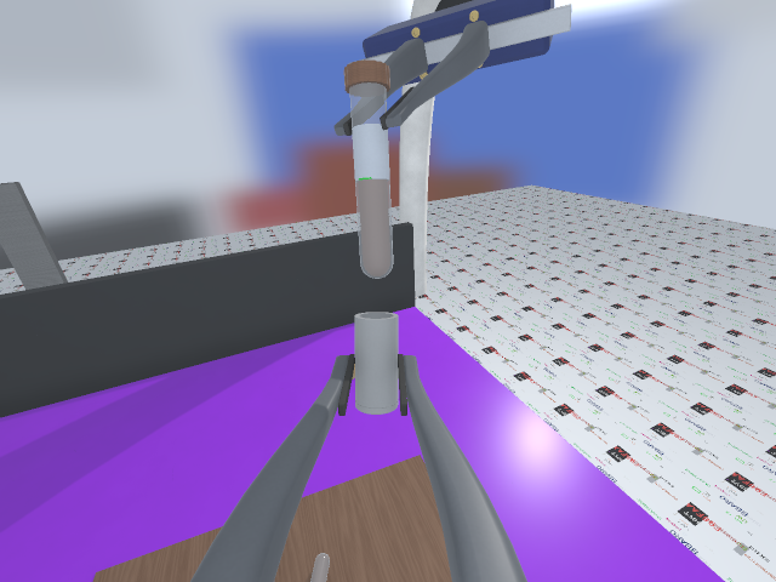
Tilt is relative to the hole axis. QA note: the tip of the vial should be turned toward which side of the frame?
Left

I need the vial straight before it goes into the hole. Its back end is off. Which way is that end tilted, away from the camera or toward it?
Toward the camera.
